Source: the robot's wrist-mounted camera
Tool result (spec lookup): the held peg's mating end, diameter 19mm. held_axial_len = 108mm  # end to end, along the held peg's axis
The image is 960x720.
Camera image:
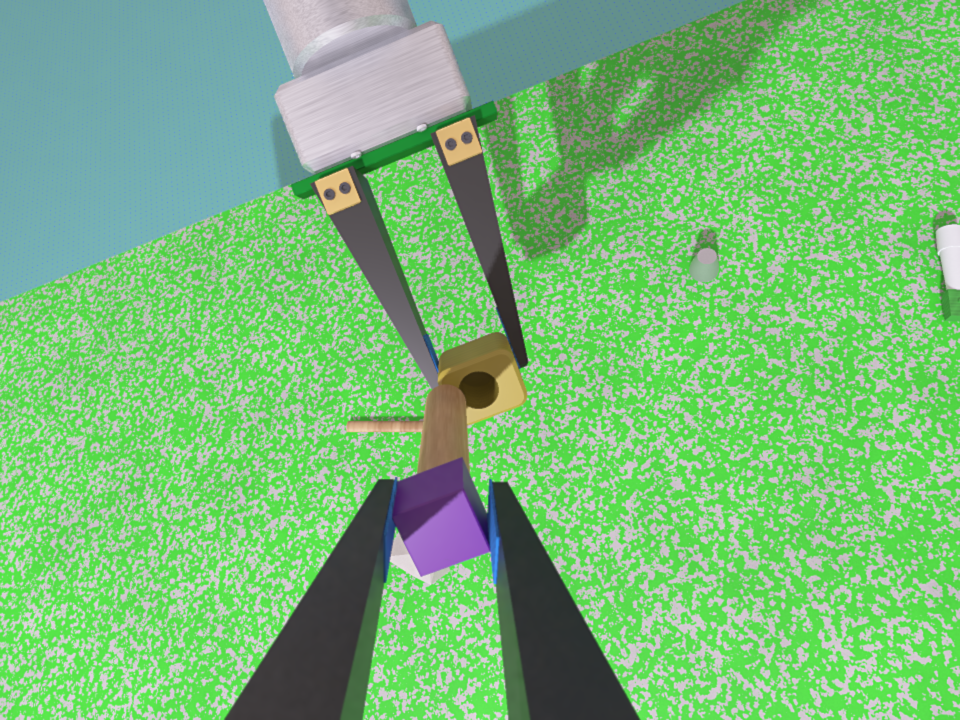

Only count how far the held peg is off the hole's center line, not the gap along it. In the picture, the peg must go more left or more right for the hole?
More right
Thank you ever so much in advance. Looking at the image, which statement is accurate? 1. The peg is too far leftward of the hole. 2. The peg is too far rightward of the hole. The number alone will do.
1
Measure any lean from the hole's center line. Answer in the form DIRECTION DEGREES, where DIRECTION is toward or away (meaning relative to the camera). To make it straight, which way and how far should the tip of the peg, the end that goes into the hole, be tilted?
toward 1.8
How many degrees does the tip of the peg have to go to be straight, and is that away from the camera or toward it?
1.8°, toward the camera
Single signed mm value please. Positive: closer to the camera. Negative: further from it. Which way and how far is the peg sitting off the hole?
-6
